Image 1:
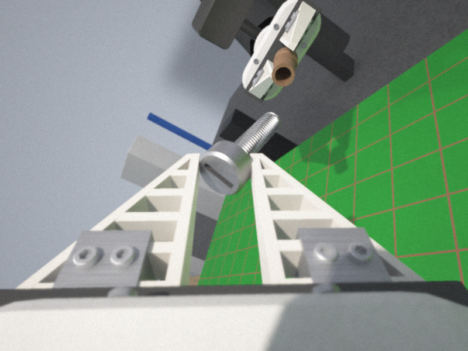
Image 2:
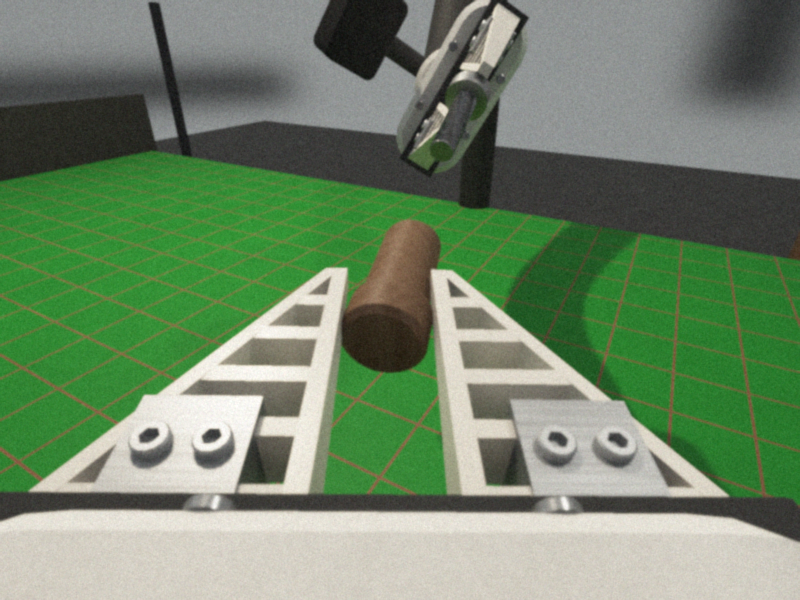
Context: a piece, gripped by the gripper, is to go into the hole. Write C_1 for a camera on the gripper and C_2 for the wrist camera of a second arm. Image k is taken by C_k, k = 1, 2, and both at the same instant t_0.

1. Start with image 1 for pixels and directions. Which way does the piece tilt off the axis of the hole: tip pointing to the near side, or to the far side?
Near side
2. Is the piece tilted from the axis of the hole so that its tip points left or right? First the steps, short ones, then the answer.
Tip at [271, 121]
30 mm back along its center line: [241, 151]
If it were straight, that would be at [264, 155]
The difference has a component of 23.0 px left
At about 2.49 px/mm, that's 23.0 / 2.49 = 9.2 mm
Its rear end leans asin(9.2 / 30) = 18° that way, so its tip points right
=> Right
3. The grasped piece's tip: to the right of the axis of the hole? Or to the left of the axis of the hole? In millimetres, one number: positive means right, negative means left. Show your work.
Tip at [271, 121], hole at [283, 75]
Gap along the axis ≈ 71.2 mm
Pushed straight in, it lands at [281, 74]
Its miss has a component of 2.0 px left
Scale that way ≈ 1.47 px/mm
Offset = 2.0 / 1.47 = 1.4 mm
=> -1.4
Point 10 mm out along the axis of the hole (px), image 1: [282, 80]
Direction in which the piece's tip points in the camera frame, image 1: [0.49, -0.55, 0.68]
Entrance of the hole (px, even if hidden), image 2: [412, 245]
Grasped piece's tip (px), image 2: [441, 151]
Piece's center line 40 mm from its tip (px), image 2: [466, 99]
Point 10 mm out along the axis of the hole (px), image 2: [417, 228]
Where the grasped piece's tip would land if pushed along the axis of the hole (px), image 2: [412, 241]
